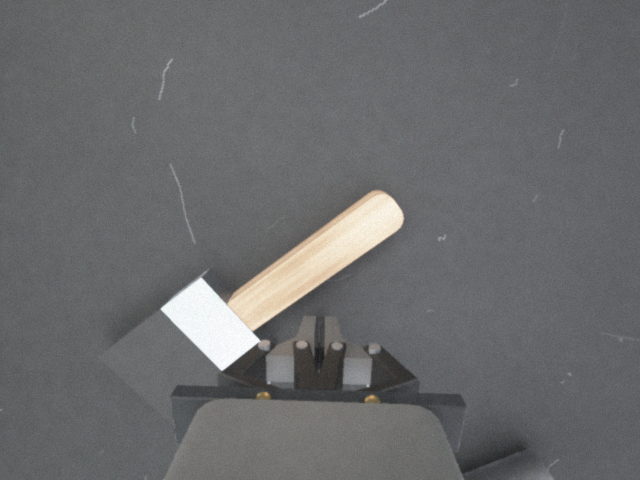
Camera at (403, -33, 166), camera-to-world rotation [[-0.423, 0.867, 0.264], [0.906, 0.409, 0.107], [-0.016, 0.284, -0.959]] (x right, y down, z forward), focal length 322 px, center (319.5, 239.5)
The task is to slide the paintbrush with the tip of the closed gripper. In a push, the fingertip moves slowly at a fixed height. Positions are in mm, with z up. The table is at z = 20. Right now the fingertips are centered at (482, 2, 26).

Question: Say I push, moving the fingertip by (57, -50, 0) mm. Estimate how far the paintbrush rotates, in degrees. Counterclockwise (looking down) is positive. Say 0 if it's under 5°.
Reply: -37

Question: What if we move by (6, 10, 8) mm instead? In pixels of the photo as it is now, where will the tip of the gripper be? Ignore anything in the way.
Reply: (333, 353)

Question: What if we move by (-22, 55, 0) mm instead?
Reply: (440, 335)

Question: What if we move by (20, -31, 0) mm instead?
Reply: (246, 335)
